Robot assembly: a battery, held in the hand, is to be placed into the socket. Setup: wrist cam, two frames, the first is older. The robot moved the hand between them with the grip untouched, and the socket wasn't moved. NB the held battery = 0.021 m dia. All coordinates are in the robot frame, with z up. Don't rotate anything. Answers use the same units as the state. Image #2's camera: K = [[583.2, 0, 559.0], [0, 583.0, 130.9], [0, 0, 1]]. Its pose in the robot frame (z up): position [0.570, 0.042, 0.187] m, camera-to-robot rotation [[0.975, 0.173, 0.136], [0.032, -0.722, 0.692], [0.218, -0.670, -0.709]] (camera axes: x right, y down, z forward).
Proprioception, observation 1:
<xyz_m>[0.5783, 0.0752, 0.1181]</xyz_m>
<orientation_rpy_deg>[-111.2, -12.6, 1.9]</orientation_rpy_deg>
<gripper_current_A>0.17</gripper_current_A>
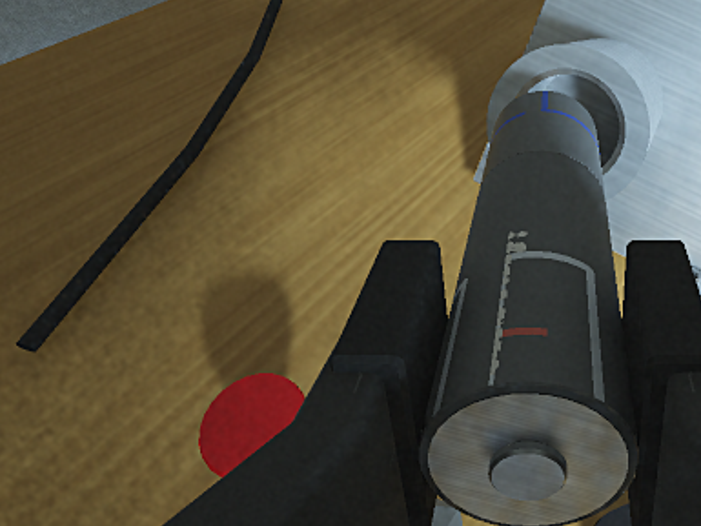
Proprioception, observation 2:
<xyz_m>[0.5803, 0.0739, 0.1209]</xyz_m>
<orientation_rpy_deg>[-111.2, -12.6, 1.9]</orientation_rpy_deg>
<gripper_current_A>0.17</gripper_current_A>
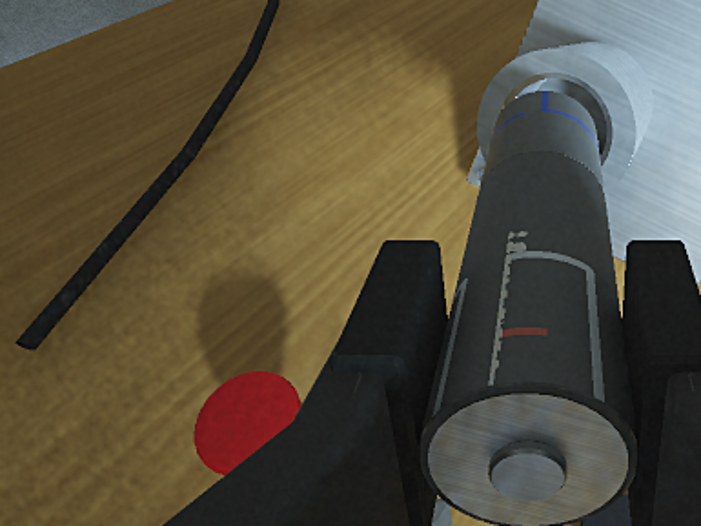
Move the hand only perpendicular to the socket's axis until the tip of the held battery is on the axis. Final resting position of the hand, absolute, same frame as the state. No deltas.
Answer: [0.5799, 0.0738, 0.1205]

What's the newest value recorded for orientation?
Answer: [-111.2, -12.6, 1.9]
